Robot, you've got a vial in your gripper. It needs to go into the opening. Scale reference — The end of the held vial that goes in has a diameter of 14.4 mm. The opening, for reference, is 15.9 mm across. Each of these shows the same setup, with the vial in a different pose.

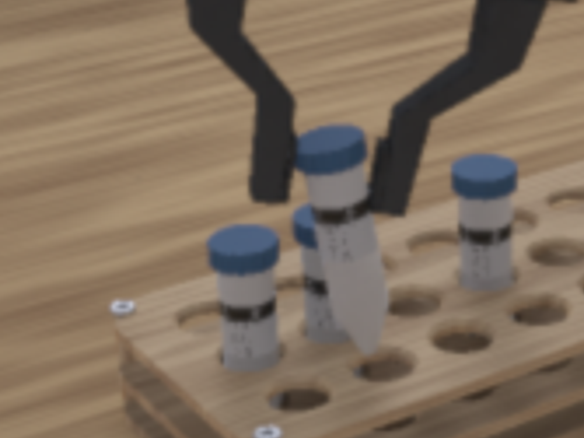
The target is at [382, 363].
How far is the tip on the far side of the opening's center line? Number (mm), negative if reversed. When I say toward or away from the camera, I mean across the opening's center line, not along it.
-3

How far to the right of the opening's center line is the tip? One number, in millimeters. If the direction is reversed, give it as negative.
-3

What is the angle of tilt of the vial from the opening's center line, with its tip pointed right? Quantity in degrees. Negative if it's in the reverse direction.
8

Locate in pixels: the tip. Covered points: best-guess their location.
[370, 351]

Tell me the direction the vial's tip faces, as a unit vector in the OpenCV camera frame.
[0.16, 0.92, 0.37]

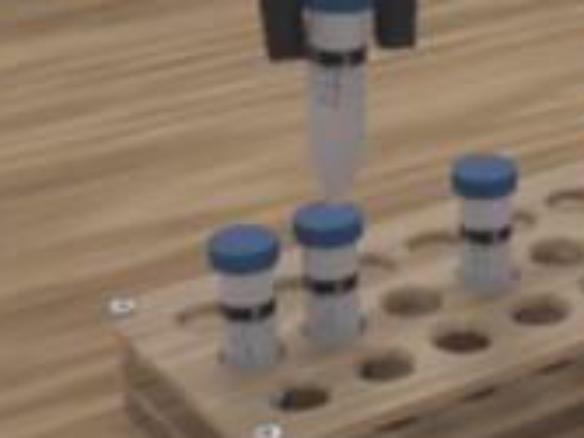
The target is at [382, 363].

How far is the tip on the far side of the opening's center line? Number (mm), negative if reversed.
5

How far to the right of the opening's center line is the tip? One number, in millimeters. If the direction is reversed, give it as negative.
-10

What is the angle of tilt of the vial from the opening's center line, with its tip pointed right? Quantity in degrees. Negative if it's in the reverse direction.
-4

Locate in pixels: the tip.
[335, 204]

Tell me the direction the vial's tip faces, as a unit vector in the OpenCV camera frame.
[-0.04, 0.92, 0.38]

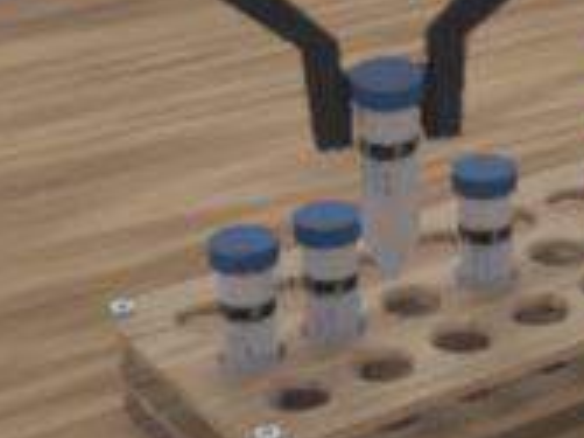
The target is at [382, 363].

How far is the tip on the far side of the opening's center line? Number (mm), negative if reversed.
5

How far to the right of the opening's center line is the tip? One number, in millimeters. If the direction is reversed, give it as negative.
3

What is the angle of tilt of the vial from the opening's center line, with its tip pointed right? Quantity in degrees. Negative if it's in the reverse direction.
-1

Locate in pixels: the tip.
[391, 277]

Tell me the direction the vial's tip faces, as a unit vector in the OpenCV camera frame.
[0.00, 0.86, 0.50]

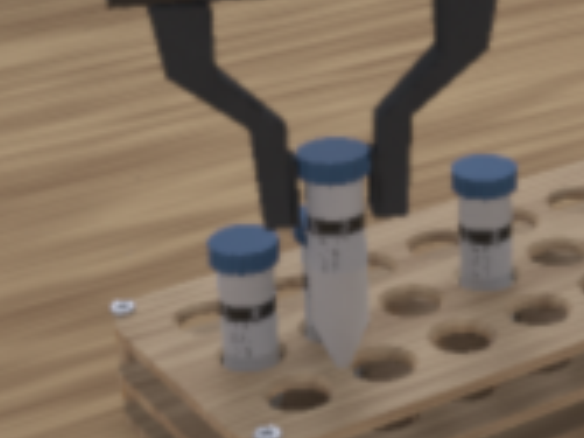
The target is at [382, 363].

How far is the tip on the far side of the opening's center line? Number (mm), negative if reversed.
-2

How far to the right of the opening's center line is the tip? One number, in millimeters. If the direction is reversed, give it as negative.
-10

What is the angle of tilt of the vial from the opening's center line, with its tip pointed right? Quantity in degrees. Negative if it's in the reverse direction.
0

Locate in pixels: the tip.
[343, 365]

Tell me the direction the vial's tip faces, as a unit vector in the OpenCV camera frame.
[0.02, 0.93, 0.36]

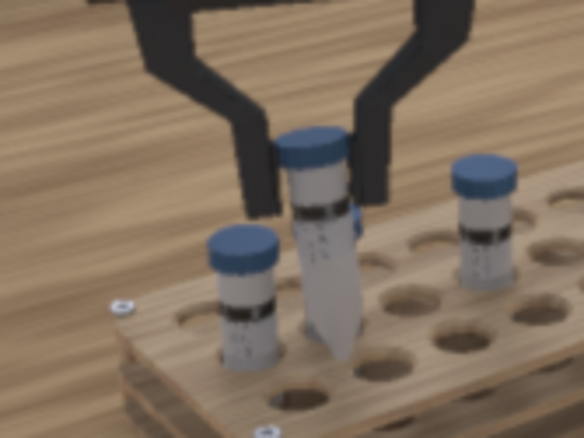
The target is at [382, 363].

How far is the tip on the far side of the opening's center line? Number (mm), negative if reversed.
-2

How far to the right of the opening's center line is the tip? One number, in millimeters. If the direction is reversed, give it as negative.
-10

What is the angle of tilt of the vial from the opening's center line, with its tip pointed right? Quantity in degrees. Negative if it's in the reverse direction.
5

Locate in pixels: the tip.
[342, 357]

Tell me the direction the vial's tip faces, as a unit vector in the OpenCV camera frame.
[0.12, 0.95, 0.28]

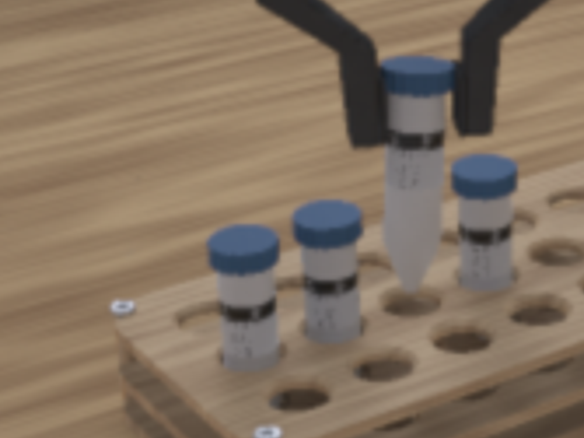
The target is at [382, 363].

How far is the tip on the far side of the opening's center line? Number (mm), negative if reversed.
1

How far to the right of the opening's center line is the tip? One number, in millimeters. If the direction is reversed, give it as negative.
8

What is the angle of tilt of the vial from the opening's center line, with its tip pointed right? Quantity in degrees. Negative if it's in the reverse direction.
-4

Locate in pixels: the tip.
[410, 290]

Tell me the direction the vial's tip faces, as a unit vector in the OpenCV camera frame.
[-0.04, 0.96, 0.29]

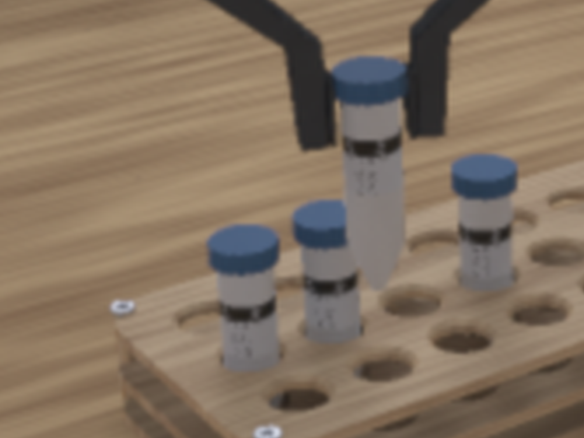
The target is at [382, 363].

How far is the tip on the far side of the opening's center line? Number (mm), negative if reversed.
0

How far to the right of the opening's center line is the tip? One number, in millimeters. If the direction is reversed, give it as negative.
0

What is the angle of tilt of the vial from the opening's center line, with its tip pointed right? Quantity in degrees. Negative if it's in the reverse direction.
0

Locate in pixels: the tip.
[378, 287]

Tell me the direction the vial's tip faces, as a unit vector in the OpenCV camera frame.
[0.03, 0.92, 0.40]

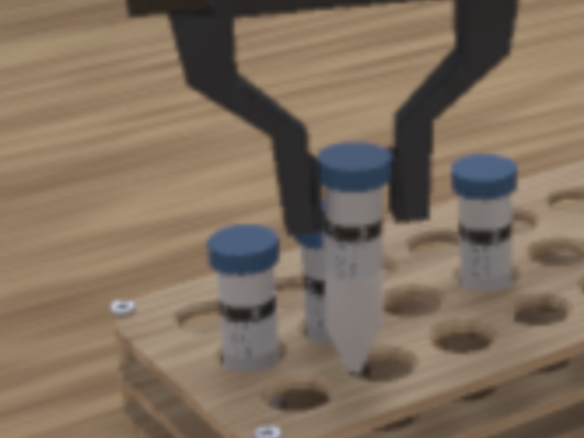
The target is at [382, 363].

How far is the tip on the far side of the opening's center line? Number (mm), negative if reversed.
-2

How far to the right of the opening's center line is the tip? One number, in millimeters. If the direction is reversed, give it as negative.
-7

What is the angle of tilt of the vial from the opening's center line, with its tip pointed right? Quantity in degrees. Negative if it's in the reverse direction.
-3

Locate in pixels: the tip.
[353, 368]

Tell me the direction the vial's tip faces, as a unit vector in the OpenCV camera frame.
[-0.02, 0.92, 0.39]
